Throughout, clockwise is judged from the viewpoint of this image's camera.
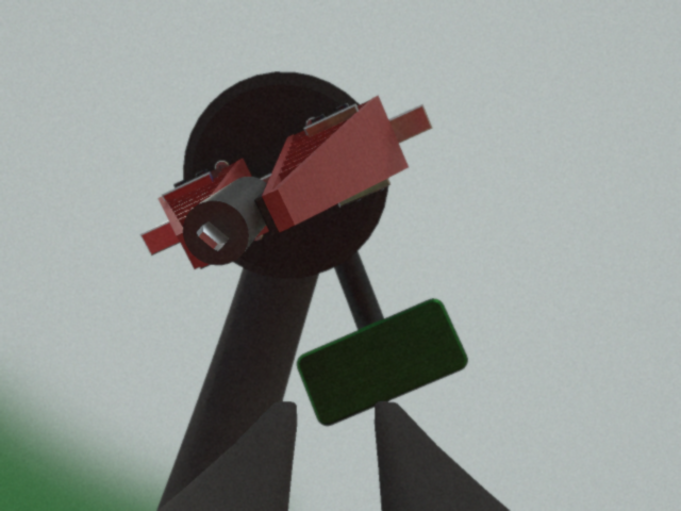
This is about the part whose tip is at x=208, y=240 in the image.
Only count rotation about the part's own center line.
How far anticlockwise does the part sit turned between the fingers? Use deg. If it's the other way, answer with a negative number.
24

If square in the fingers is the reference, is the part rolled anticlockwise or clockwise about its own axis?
anticlockwise
